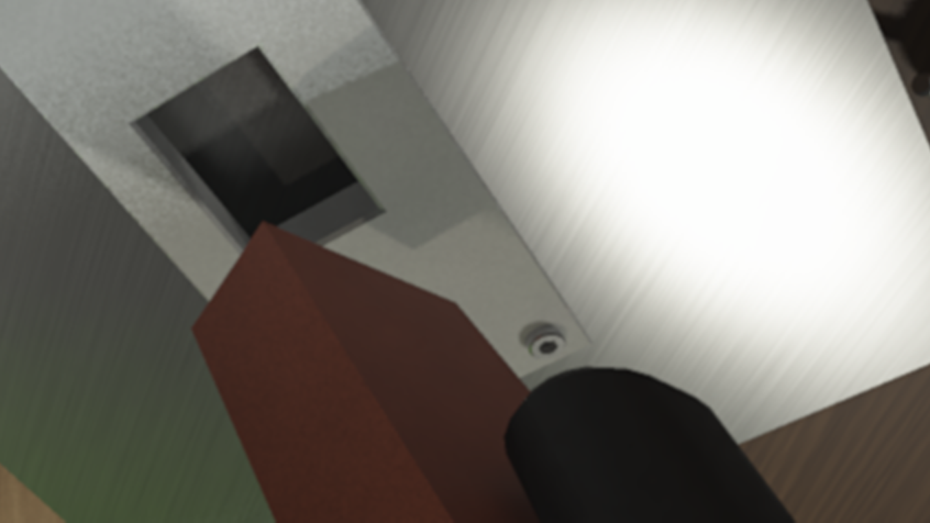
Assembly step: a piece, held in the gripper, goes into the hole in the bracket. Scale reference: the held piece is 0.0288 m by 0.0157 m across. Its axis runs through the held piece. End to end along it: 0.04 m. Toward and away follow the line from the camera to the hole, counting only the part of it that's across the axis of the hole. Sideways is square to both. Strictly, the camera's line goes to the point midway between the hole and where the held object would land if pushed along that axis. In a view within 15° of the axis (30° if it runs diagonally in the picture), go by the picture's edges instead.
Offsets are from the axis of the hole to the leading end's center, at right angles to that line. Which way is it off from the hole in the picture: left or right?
Right
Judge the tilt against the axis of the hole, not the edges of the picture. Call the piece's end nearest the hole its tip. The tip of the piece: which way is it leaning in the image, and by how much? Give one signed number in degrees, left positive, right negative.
9°
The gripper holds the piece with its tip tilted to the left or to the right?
The tip is tilted to the left.
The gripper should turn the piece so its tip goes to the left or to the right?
So the tip goes to the right.
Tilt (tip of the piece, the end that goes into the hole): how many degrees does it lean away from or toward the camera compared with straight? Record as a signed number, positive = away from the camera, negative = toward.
2°
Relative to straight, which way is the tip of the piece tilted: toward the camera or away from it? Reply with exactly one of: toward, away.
away
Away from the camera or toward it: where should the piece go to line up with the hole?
Toward it
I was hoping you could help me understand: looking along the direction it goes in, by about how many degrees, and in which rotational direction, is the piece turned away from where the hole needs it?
24° counterclockwise
